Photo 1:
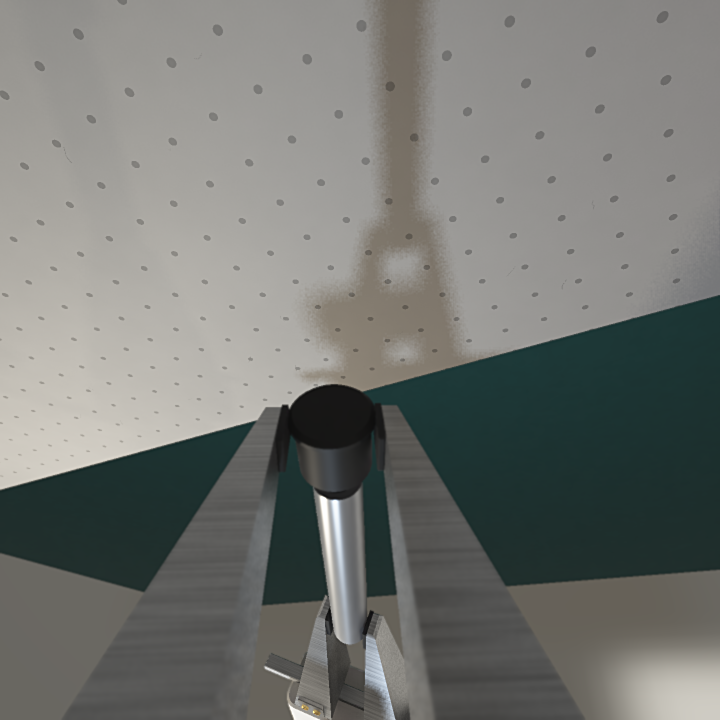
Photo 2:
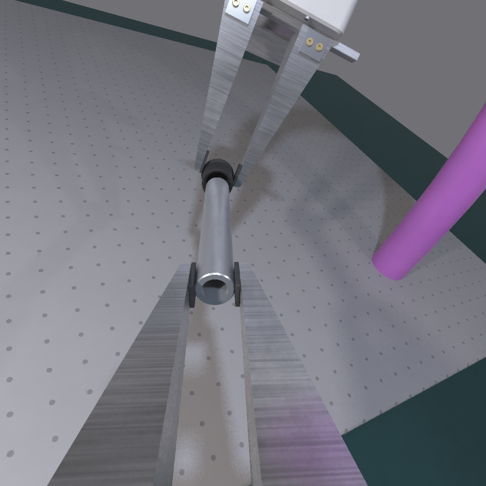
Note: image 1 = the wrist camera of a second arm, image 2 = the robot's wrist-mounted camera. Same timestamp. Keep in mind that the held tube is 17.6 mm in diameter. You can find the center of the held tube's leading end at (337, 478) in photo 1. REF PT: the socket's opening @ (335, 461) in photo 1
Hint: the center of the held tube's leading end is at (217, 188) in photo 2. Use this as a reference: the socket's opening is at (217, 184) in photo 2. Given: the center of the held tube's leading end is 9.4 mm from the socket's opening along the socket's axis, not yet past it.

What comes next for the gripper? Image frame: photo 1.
It's lined up and straight, so push it straight in.
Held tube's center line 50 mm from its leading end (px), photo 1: (344, 552)
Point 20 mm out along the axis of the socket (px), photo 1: (339, 496)
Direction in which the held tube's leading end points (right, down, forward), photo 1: [-0.02, -0.77, -0.64]
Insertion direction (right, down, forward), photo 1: [-0.02, -0.77, -0.64]
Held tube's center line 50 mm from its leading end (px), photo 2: (216, 217)
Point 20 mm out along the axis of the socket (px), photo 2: (217, 193)
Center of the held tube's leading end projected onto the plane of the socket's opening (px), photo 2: (217, 184)
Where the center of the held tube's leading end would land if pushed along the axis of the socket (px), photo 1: (335, 461)
